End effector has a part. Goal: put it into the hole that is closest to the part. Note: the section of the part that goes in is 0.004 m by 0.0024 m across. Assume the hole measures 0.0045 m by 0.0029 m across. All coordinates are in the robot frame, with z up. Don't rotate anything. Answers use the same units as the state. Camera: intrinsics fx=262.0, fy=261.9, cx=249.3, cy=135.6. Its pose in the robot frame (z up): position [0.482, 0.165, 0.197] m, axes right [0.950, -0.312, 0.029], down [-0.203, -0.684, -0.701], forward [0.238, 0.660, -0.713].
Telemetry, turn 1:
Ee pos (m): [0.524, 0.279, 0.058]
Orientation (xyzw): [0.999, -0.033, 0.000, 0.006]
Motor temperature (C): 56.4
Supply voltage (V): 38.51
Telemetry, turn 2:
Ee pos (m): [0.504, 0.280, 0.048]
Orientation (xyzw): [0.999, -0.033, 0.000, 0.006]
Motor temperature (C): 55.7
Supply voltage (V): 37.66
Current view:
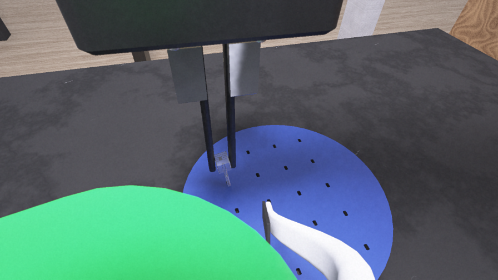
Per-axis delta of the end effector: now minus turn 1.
[-0.020, 0.001, -0.010]
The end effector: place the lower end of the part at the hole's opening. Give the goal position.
[0.504, 0.283, 0.046]
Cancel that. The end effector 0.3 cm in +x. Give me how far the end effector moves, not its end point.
[0.003, 0.000, 0.000]
